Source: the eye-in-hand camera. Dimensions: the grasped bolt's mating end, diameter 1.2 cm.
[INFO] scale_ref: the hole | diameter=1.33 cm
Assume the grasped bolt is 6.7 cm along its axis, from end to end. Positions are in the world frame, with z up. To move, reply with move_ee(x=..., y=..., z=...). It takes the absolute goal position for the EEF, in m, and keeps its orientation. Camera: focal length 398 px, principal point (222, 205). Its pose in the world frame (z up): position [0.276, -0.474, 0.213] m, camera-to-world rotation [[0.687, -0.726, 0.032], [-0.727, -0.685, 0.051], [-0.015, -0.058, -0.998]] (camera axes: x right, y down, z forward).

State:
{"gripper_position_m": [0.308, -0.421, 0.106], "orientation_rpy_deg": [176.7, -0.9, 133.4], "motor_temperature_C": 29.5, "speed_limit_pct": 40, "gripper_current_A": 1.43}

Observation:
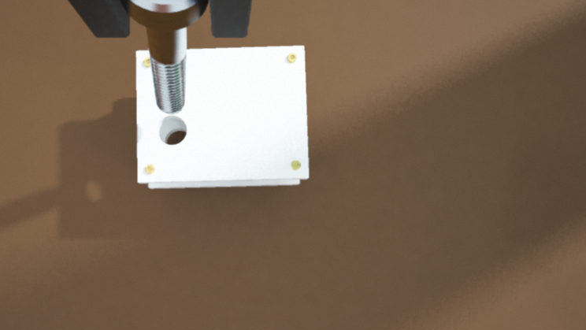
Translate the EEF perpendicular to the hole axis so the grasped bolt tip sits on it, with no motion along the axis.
move_ee(x=0.301, y=-0.425, z=0.106)
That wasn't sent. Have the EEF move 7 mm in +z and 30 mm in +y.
move_ee(x=0.308, y=-0.391, z=0.113)
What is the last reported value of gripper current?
1.43 A
